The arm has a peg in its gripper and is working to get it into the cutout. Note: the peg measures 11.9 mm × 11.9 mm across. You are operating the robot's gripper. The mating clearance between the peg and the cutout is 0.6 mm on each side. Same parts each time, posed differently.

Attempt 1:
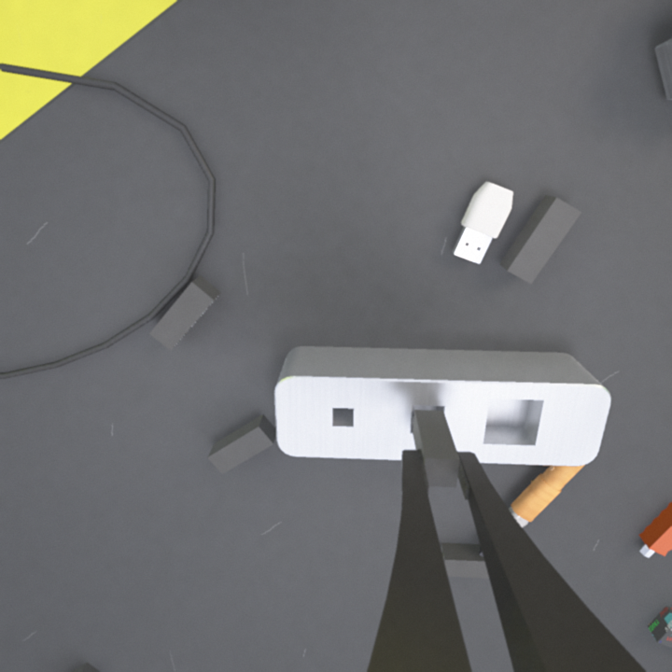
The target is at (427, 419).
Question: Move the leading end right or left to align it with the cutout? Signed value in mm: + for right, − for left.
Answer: 0.0

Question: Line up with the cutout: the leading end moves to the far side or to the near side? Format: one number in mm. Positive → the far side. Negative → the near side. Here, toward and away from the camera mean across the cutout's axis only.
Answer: 0.0

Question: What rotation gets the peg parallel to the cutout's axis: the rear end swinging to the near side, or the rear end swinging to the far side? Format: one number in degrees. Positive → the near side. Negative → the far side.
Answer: 0

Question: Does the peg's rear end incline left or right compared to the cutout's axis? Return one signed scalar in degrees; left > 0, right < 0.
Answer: 0
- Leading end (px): (428, 422)
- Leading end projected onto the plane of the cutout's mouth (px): (427, 419)
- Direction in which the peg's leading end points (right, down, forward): [0.04, -0.36, 0.93]

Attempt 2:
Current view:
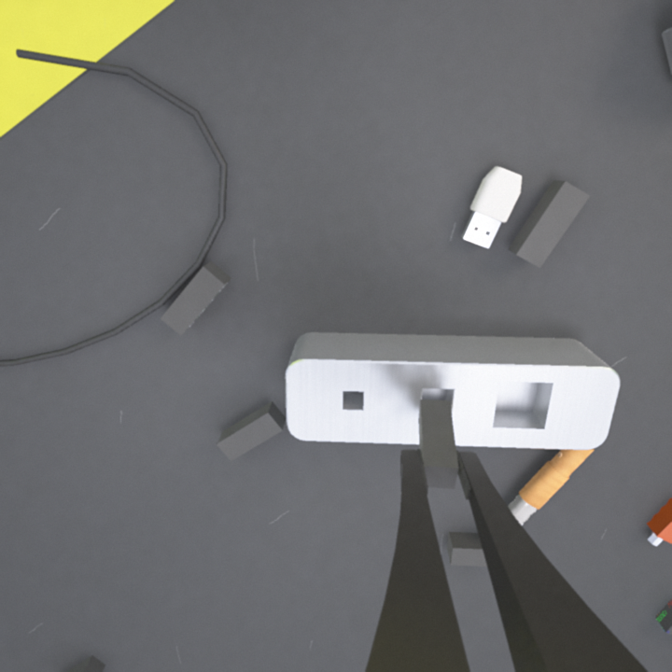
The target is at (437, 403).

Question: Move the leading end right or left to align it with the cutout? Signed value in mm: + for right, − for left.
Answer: 2.2

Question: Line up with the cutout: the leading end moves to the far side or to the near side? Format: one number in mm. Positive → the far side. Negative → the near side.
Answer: 0.9

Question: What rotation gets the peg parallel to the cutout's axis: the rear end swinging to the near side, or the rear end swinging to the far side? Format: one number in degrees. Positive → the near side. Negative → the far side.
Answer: 14

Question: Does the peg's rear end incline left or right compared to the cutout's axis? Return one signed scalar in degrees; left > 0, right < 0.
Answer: 9
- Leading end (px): (433, 410)
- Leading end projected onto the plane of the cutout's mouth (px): (431, 402)
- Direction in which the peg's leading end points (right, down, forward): [0.11, -0.60, 0.80]

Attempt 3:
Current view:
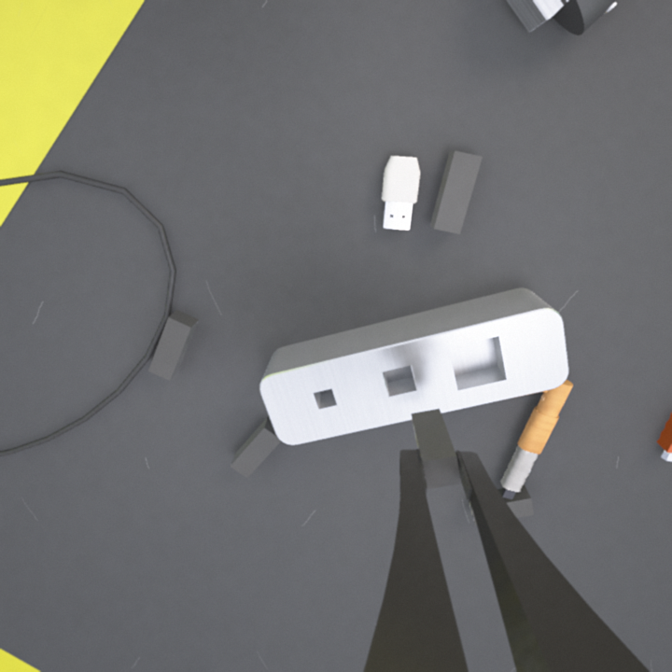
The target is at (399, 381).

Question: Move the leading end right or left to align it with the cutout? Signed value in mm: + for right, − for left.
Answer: -7.7

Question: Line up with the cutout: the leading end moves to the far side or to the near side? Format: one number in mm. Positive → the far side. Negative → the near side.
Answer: -9.8

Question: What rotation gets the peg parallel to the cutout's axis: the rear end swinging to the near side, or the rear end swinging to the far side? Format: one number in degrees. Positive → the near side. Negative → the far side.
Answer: 0

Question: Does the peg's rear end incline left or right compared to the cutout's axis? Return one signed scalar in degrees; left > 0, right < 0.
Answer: -1
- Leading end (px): (427, 423)
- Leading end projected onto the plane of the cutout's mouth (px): (420, 397)
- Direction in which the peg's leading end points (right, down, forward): [0.03, -0.36, 0.93]

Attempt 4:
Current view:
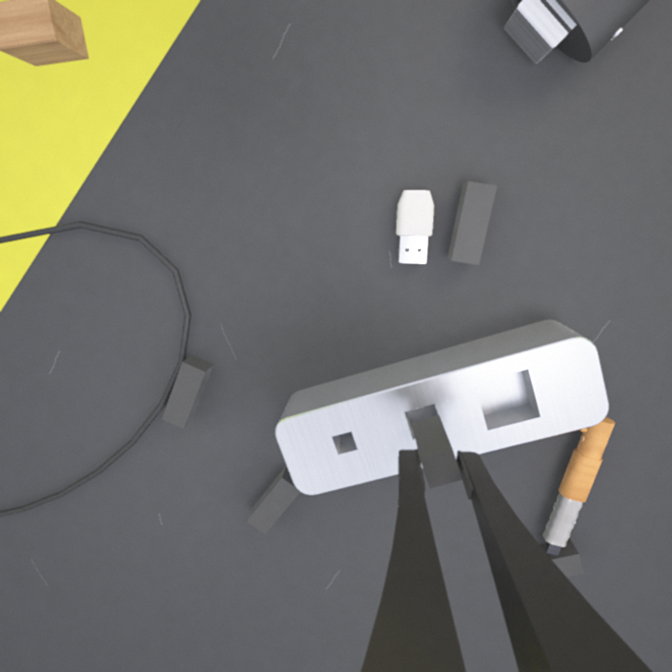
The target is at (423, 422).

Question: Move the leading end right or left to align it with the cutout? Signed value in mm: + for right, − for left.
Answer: -1.4

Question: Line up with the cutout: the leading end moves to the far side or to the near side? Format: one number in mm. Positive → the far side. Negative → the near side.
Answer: -2.8

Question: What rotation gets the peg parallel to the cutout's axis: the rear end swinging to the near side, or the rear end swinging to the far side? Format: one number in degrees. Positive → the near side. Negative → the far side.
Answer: -3

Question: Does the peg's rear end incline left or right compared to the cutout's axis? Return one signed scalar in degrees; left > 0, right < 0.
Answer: -1
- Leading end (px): (429, 431)
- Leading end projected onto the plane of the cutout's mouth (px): (428, 427)
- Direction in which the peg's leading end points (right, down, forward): [0.07, -0.20, 0.98]
